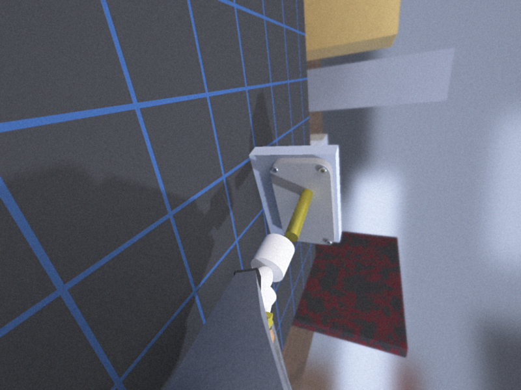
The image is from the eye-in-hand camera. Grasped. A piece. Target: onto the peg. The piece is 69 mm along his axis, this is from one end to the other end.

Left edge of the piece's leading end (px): [264, 238]
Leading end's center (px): [279, 245]
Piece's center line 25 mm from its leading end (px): [263, 277]
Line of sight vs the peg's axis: 51 degrees
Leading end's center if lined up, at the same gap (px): [287, 247]
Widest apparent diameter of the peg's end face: 14 px
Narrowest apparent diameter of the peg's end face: 9 px
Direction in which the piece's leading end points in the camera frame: [0.41, -0.57, 0.71]
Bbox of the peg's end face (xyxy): [284, 231, 298, 241]
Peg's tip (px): [291, 236]
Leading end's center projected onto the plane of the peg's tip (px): [283, 234]

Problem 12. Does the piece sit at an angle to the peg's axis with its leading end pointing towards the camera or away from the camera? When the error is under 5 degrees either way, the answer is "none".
none

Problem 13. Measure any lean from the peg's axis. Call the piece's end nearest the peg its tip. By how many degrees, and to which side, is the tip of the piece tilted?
4° to the right

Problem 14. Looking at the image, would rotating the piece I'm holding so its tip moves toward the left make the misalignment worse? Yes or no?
No
